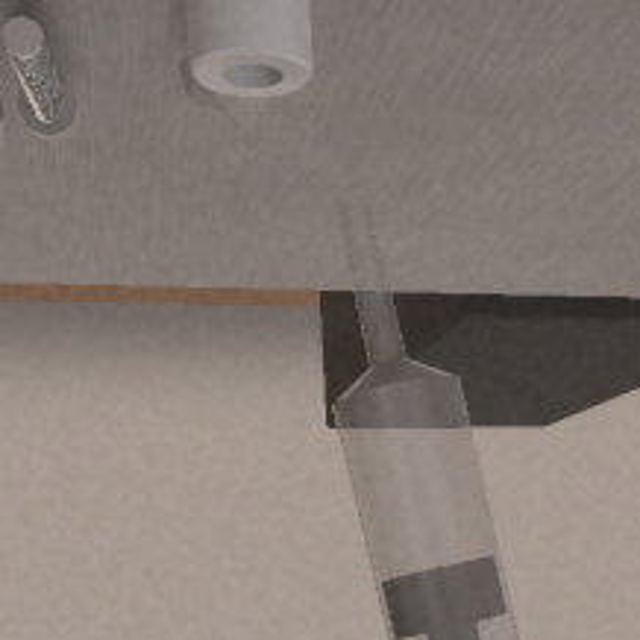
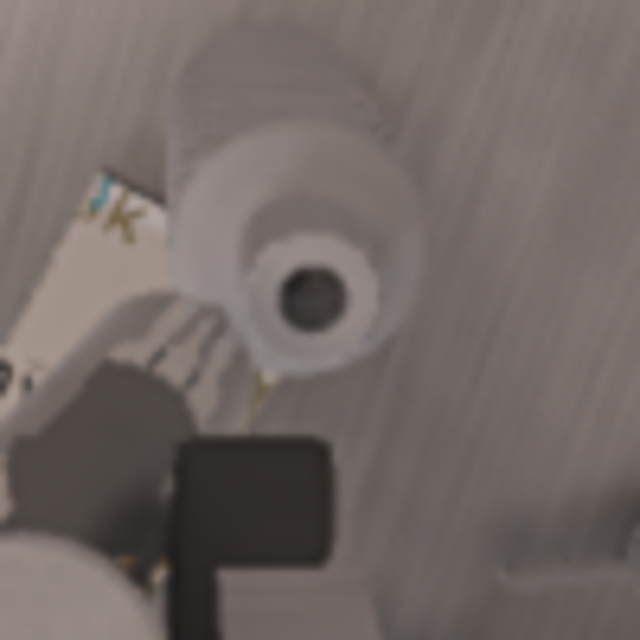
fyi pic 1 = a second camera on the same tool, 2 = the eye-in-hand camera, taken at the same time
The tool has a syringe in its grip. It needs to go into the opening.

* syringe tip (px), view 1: (351, 204)
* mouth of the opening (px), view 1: (252, 76)
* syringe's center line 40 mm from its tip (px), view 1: (444, 599)
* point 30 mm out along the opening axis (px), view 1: (268, 389)
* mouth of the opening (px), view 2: (312, 299)
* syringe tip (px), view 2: (209, 321)
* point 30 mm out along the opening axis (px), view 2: (338, 394)
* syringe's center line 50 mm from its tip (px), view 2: (68, 506)
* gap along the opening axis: 1.2 cm
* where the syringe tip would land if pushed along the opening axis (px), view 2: (207, 287)
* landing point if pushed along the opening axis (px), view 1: (345, 76)

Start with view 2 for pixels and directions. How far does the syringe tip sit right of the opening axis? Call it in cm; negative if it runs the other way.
-0.9

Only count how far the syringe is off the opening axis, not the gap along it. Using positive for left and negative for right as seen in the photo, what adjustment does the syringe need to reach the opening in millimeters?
-9 mm

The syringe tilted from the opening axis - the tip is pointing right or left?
right

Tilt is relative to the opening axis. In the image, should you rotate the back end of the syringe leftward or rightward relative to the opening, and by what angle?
Rightward, 10.9°

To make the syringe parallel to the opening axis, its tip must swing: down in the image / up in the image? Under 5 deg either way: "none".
none
